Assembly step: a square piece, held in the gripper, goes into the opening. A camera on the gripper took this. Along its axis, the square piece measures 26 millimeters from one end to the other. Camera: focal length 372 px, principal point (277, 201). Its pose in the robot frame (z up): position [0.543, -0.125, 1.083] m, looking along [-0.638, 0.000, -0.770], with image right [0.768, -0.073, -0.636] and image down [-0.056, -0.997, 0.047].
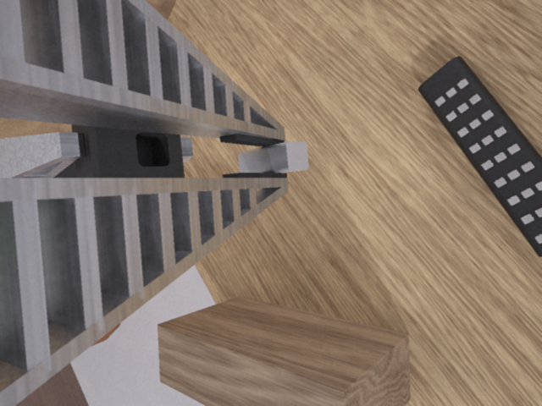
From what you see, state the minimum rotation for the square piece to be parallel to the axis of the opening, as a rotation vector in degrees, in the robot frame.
[0, 2, 2]

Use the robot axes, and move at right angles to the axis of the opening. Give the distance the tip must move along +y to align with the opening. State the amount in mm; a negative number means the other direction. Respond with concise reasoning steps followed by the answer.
Move toward the bottom of the picture ≈ -12.2 mm, along [0.03, -0.97, -0.23]
Move to the far side ≈ -35.1 mm, along [0.12, 0.23, -0.97]
y: -12.2 × -0.97 + -35.1 × 0.23 = 3.8 mm
Answer: 3.8

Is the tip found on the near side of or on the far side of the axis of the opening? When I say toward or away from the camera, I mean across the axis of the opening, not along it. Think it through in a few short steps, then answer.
Tip at (249, 163), opening at (153, 149)
Gap along the axis ≈ 0.4 mm
Pushed straight in, it lands at (248, 163)
Its miss has a component of 87.0 px to the far side
Scale that way ≈ 2.48 px/mm
Offset = 87.0 / 2.48 = 35.1 mm
Answer: far side

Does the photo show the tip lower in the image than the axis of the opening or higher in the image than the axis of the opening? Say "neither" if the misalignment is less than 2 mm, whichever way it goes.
lower

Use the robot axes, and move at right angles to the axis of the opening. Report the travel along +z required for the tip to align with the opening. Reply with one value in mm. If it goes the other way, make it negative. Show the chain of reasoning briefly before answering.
Move toward the bottom of the picture ≈ -12.2 mm, along [0.03, -0.97, -0.23]
Move to the far side ≈ -35.1 mm, along [0.12, 0.23, -0.97]
z: -12.2 × -0.23 + -35.1 × -0.97 = 36.9 mm
Answer: 36.9

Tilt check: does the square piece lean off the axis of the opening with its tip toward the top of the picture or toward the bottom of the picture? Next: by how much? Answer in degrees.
1° up

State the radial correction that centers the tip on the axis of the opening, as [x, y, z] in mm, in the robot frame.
[-4.6, 3.7, 36.6]

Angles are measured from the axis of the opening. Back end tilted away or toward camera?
toward

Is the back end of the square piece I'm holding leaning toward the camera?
Yes.

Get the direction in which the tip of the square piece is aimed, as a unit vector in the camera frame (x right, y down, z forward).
[-0.66, 0.02, 0.75]

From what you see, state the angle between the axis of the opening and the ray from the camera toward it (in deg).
27

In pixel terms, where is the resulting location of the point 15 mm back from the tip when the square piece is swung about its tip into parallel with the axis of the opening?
(276, 158)
